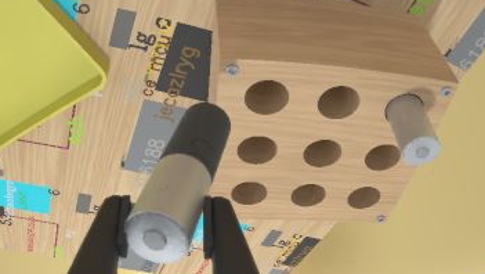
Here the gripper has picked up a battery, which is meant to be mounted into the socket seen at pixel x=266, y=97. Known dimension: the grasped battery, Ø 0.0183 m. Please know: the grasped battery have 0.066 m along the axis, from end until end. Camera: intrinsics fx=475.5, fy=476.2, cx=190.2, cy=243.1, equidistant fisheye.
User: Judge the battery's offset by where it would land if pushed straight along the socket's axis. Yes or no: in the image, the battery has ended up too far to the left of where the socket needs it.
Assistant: Yes

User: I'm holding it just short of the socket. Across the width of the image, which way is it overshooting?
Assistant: To the left.

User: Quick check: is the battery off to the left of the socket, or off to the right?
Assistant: It's off to the left.

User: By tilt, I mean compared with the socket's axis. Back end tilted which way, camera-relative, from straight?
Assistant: Toward the camera.

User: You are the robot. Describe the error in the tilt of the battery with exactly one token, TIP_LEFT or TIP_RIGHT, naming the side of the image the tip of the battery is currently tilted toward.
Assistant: TIP_RIGHT

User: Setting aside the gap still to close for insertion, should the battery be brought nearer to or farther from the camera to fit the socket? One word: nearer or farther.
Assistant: farther

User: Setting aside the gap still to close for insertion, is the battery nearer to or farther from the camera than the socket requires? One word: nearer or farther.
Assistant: nearer
